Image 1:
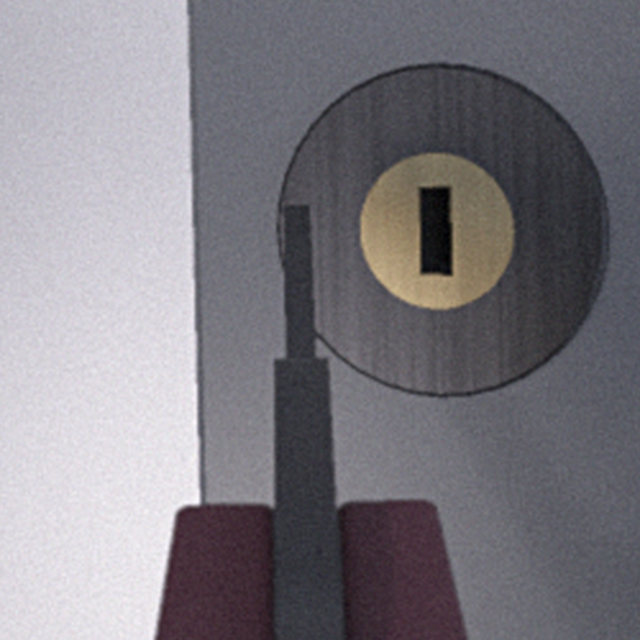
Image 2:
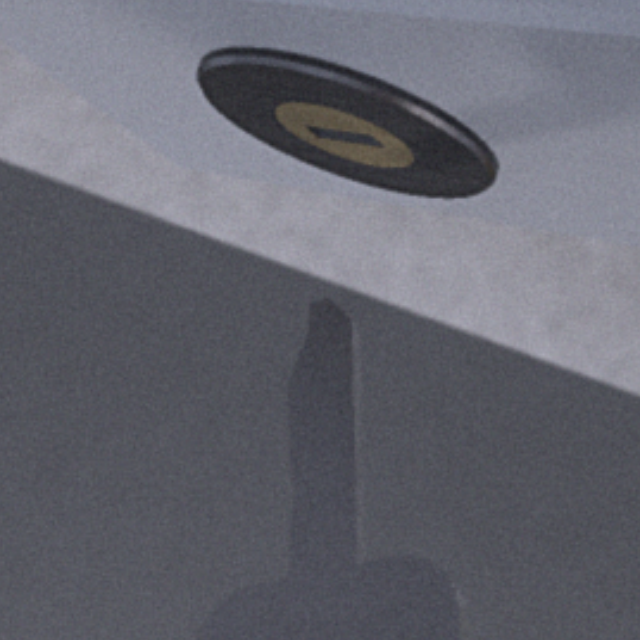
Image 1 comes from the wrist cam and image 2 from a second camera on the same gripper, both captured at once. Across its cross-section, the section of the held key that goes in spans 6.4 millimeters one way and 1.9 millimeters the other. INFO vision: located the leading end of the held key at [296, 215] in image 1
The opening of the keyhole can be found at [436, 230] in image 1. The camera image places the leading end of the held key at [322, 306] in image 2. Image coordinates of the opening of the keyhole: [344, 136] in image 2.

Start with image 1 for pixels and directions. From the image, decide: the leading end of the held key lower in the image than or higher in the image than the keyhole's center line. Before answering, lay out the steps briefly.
Tip at [296, 215], keyhole at [436, 230]
Gap along the axis ≈ 12.4 mm
Pushed straight in, it lands at [339, 204]
Its miss has a component of 24.0 px toward the top of the picture
Scale that way ≈ 12.37 px/mm
Offset = 24.0 / 12.37 = 1.9 mm
Answer: higher

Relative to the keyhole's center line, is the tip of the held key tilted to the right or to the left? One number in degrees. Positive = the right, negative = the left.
-15

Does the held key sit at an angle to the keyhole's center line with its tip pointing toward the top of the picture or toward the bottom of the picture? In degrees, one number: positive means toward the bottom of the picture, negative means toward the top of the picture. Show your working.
Tip at [296, 215]
30 mm back along its center line: [305, 504]
If it were straight, that would be at [148, 255]
The difference has a component of 256.3 px toward the bottom of the picture
At about 17.57 px/mm, that's 256.3 / 17.57 = 14.6 mm
Its rear end leans asin(14.6 / 30) = 29° that way, so its tip points toward the top of the picture
Answer: -29
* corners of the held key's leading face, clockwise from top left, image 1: [283, 205], [309, 204], [310, 226], [284, 227]
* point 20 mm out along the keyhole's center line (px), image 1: [379, 255]
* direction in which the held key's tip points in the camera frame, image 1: [0.02, -0.50, 0.87]
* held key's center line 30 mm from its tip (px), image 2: [326, 601]
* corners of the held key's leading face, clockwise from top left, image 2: [309, 303], [328, 297], [336, 310], [317, 315]
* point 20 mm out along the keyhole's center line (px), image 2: [270, 367]
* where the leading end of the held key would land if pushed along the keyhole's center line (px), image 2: [367, 170]
